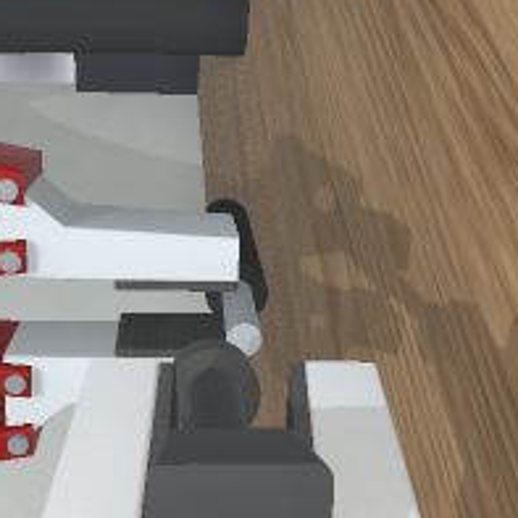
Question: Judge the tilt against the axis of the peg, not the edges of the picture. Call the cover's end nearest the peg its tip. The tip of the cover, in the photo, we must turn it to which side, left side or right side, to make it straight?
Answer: right
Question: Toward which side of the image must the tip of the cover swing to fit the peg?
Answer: Right
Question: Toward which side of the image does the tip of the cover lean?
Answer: Left
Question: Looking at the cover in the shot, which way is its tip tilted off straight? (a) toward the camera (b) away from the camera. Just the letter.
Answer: b
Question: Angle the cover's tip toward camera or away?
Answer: toward
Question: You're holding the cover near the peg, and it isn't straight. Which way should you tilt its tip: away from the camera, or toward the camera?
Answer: toward
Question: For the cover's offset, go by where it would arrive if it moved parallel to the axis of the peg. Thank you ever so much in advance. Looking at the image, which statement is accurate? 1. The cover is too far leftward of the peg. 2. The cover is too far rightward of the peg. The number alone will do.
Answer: 1
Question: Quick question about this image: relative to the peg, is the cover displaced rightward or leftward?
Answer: It's displaced leftward.
